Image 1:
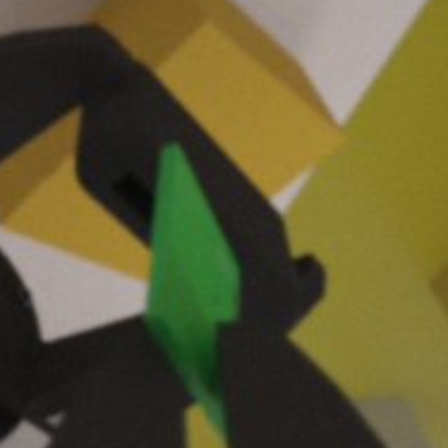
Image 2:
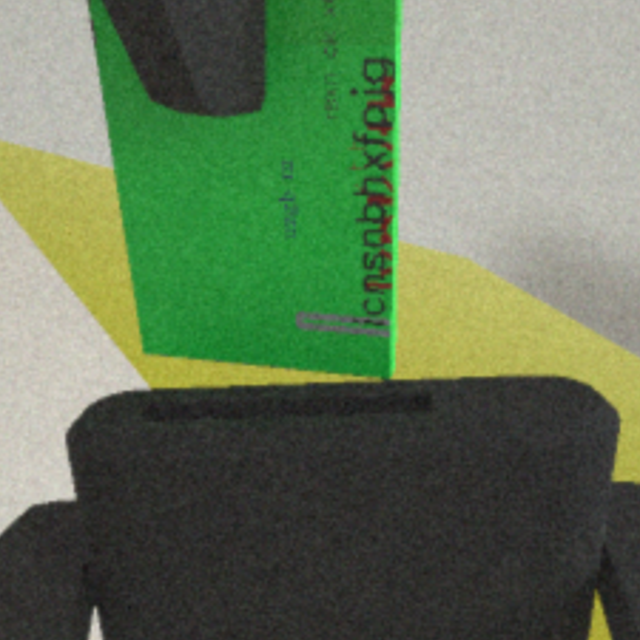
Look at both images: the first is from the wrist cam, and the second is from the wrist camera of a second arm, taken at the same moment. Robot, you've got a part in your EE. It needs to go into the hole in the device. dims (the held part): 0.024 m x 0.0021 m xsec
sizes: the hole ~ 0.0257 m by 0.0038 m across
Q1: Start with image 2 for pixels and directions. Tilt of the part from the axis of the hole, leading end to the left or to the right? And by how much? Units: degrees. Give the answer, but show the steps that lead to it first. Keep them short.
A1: Leading end at (265, 362)
20 mm back along its center line: (249, 142)
If it were straight, that would be at (251, 137)
The difference has a component of 2.2 px to the left
At about 12.3 px/mm, that's 2.2 / 12.3 = 0.2 mm
Its rear end leans asin(0.2 / 20) = 1° that way, so its leading end points to the right
Answer: right, 1°

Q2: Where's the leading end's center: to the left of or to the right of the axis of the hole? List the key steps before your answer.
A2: Leading end at (265, 362), hole at (286, 406)
Gap along the axis ≈ 1.7 mm
Pushed straight in, it lands at (266, 379)
Its miss has a component of 18.4 px to the left
Scale that way ≈ 11.03 px/mm
Offset = 18.4 / 11.03 = 1.7 mm
Answer: left

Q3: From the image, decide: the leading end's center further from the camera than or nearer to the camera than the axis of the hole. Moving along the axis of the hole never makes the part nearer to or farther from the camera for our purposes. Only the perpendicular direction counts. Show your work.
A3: Image 2: leading end at (265, 362), hole at (286, 406)
Image 1: leading end at (203, 211), hole at (177, 235)
Let g be the gap along the axis, d the offset away from image 2's camera, and s the offset to the right in image 2
s ≈ -1.7 mm
In image 2 it looks 4.2 mm out along the axis: 0.91 g + 0.42 d = 4.2
In image 1 it looks -3.3 mm out along the axis: 0.59 g - 0.52 d + 0.62 s = -3.3
Solving: g = 1.7 mm, d = 6.3 mm
Answer: further

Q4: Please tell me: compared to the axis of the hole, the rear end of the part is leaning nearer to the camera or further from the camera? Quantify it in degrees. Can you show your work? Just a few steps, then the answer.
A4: Leading end at (265, 362)
20 mm back along its center line: (249, 142)
If it were straight, that would be at (251, 137)
The difference has a component of 3.9 px nearer to the camera
At about 1.96 px/mm, that's 3.9 / 1.96 = 2.0 mm
Its rear end leans asin(2.0 / 20) = 6° that way, so its leading end points further from the camera
Answer: nearer, 6°

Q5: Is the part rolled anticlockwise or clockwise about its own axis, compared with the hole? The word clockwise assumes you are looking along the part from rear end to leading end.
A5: clockwise

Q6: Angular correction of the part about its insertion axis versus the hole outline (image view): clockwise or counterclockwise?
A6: counterclockwise

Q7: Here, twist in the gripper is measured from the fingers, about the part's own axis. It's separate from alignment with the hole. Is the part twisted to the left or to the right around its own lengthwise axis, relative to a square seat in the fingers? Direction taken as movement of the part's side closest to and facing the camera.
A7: right
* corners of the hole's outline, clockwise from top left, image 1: (109, 187), (129, 172), (239, 279), (220, 291)
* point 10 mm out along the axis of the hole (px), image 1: (180, 278)
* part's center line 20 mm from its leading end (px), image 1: (198, 310)
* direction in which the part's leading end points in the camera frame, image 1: [0.04, -0.71, 0.70]
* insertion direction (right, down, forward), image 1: [-0.04, -0.67, 0.74]
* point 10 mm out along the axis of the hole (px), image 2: (281, 296)
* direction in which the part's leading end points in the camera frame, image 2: [0.05, 0.83, 0.56]
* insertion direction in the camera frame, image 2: [0.04, 0.88, 0.48]
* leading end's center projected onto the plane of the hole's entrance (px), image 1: (202, 205)

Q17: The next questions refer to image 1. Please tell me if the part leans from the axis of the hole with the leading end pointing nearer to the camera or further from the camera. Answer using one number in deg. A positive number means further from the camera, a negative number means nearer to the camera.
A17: -3

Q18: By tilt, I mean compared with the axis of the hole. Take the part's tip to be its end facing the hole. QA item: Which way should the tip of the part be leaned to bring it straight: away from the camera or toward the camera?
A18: The tip should be leaned 3° away from the camera.
